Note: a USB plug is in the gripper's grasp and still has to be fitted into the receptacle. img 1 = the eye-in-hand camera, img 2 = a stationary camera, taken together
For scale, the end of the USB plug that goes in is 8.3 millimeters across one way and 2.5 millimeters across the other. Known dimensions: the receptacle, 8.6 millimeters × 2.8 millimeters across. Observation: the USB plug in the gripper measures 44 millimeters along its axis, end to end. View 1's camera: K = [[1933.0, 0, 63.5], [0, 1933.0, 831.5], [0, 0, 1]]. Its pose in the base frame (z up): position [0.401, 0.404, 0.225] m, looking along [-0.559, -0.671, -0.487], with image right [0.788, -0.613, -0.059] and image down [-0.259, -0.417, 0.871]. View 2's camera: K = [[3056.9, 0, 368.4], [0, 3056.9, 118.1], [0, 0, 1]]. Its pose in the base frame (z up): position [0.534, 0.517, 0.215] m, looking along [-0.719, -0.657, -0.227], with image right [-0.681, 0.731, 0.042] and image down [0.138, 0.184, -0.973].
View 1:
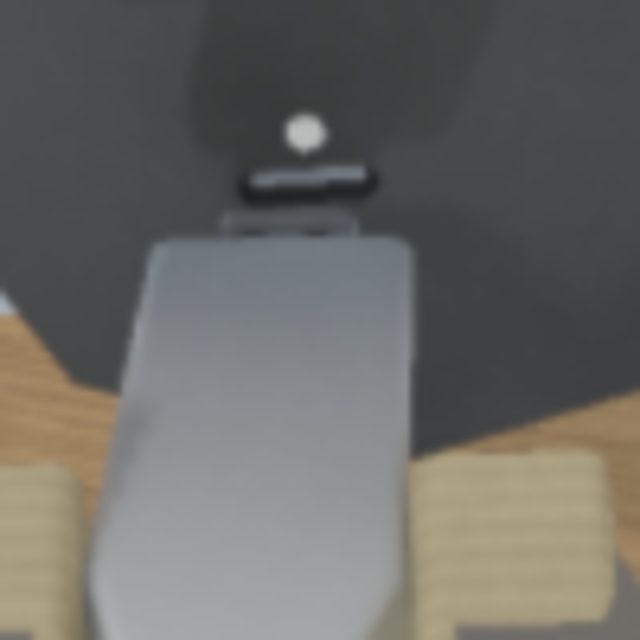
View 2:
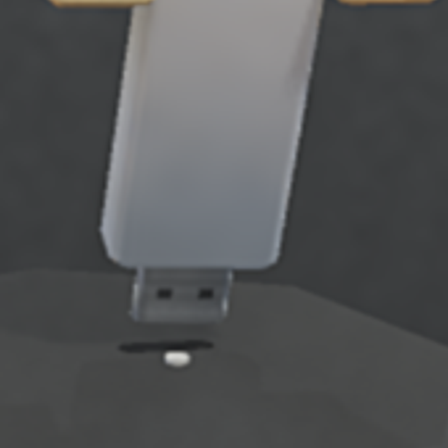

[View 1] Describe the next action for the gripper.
Swing the USB plug's back end 3 deg to the right and 17 deg further from the camera, pivoting on its leading end. Shift the USB plug 1.2 mm to the right and 1.0 mm nearer to the camera. Then push it straight in.
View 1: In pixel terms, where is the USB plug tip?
[287, 227]
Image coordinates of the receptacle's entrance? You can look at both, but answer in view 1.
[307, 186]
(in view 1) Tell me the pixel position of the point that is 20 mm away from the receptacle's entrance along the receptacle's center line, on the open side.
[308, 446]
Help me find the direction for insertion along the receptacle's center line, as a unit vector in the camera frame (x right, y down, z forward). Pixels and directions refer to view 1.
[0.06, -0.87, 0.49]
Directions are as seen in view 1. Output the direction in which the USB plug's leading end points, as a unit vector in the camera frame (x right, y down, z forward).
[0.14, -0.69, 0.71]
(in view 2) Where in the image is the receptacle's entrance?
[165, 346]
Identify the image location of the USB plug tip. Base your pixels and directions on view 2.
[177, 317]
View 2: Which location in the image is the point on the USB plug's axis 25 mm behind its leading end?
[217, 66]
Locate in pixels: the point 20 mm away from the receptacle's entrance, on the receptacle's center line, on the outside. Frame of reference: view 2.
[172, 121]
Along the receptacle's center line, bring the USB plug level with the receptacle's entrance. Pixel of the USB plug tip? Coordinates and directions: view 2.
[176, 342]
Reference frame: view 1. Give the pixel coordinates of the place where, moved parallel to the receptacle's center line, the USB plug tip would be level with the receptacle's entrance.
[287, 200]
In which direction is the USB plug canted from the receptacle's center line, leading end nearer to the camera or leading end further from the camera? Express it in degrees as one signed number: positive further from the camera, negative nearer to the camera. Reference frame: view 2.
+16
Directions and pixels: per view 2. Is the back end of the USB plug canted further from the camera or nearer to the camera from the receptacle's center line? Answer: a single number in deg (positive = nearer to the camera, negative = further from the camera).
+16
